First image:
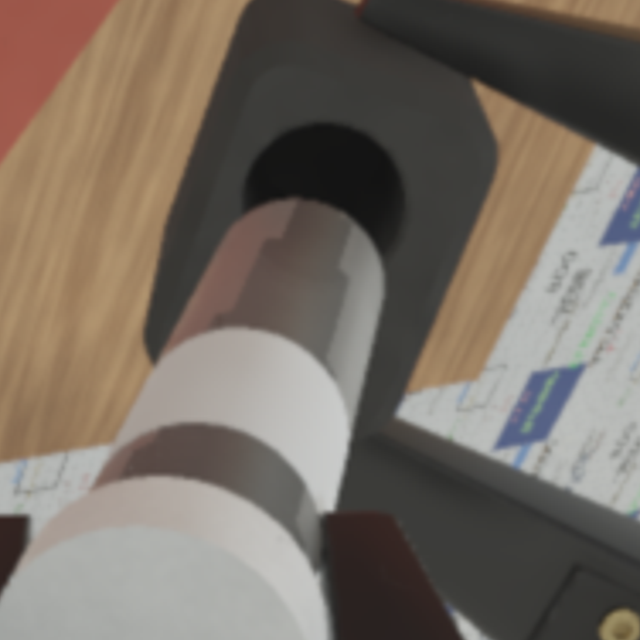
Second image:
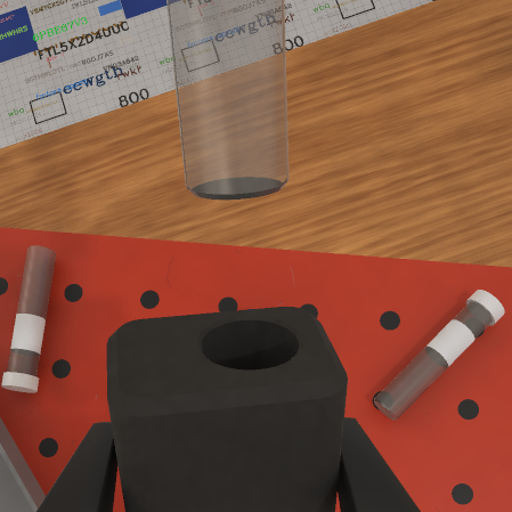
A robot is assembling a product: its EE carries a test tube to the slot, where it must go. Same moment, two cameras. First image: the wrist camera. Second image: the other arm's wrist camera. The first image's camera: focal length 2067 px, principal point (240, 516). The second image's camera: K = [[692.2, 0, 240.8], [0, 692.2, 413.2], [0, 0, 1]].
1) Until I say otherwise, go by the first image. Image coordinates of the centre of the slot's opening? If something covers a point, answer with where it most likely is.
(323, 205)
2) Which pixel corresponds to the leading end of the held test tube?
(298, 281)
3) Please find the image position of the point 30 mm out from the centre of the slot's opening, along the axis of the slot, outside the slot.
(328, 287)
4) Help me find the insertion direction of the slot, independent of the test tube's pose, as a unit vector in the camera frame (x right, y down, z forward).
[0.02, -0.39, 0.92]
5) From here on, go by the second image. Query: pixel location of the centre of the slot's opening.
(249, 341)
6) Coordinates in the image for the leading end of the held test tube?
(237, 187)
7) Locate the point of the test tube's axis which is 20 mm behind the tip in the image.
(228, 44)
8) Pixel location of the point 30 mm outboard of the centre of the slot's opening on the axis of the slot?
(248, 170)
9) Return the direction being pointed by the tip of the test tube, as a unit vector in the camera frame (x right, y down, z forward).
[0.06, 0.85, 0.52]
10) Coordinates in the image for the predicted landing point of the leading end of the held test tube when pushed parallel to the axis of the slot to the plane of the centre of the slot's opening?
(240, 334)
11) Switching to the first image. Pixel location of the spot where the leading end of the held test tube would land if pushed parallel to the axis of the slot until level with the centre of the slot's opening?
(296, 209)
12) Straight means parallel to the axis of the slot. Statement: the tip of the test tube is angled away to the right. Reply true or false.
true
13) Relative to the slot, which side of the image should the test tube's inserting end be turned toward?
Left
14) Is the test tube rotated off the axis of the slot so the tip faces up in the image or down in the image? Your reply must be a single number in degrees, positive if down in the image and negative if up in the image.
0
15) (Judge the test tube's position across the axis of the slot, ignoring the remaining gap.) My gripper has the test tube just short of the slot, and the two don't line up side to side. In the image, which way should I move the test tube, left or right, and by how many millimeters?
Right, 2.8 mm
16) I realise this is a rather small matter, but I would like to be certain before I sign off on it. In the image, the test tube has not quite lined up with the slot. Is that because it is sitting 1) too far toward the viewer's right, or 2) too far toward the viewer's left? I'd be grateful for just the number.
2
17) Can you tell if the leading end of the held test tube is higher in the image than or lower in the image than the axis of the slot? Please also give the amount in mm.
lower, 0.4 mm
